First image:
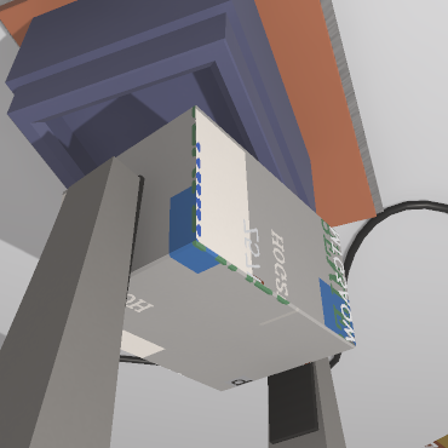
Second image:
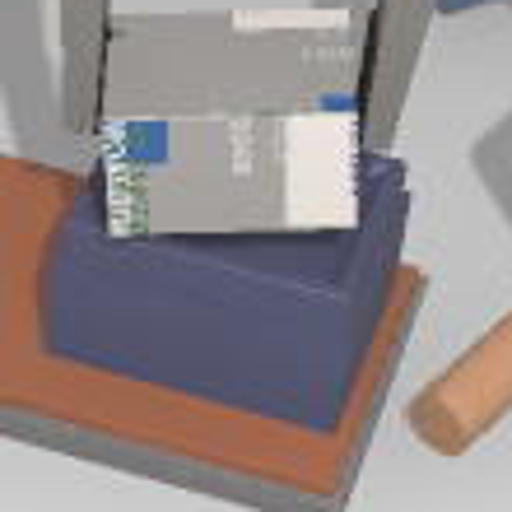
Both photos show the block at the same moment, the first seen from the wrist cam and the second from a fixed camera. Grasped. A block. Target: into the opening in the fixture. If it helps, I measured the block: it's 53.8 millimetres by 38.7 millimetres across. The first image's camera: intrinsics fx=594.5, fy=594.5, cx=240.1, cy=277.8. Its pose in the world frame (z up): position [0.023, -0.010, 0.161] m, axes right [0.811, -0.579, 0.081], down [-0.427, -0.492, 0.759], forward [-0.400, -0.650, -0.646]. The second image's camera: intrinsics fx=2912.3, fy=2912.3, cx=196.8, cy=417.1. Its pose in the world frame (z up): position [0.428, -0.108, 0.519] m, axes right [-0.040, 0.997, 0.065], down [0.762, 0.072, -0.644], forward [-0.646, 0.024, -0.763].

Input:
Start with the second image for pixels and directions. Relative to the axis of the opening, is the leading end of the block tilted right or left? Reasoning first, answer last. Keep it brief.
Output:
Leading end at (231, 178)
30 mm back along its center line: (228, 68)
If it were straight, that would be at (245, 72)
The difference has a component of 17.4 px left
At about 4.63 px/mm, that's 17.4 / 4.63 = 3.8 mm
Its rear end leans asin(3.8 / 30) = 7° that way, so its leading end points right
So: Right

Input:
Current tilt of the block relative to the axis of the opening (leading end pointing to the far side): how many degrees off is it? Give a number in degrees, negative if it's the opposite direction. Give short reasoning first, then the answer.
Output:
If it were straight, the block would be seen about 50° from end-on
It's seen about 52° from end-on
Its rear end leans 52 - 50 = 2° to the far side, so its leading end points to the near side
So: -2

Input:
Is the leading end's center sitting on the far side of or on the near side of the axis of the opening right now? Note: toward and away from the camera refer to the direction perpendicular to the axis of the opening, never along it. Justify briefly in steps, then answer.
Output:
The second image: leading end at (231, 178), opening at (239, 190)
The first image: leading end at (209, 212), opening at (177, 190)
Let g be the gap along the axis, d the offset away from the second image's camera, and s the offset to the right in the second image
s ≈ -2.1 mm
In the second image it looks 2.4 mm out along the axis: 0.76 g + 0.65 d = 2.4
In the first image it looks 8.0 mm across the axis (right is positive): -0.76 d - 0.65 s = 8.0
Solving: g = 10.6 mm, d = -8.7 mm
So: Near side

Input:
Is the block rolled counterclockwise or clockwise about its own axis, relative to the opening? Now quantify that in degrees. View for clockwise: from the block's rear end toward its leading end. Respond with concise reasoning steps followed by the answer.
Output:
Across its leading end, its midline runs from (113, 181) to (350, 175)
Matched to the opening, that would run from (119, 159) to (346, 197)
So it's rolled about 18° counterclockwise
So: 18 degrees counterclockwise
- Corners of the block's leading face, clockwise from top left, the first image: (66, 190), (195, 105), (335, 232), (218, 283)
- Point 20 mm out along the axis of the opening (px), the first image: (171, 250)
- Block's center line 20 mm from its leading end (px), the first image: (210, 285)
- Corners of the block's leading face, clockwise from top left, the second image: (114, 130), (346, 123), (354, 228), (112, 235)
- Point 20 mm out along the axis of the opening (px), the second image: (248, 122)
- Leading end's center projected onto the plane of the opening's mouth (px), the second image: (227, 214)
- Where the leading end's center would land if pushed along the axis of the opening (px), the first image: (210, 182)
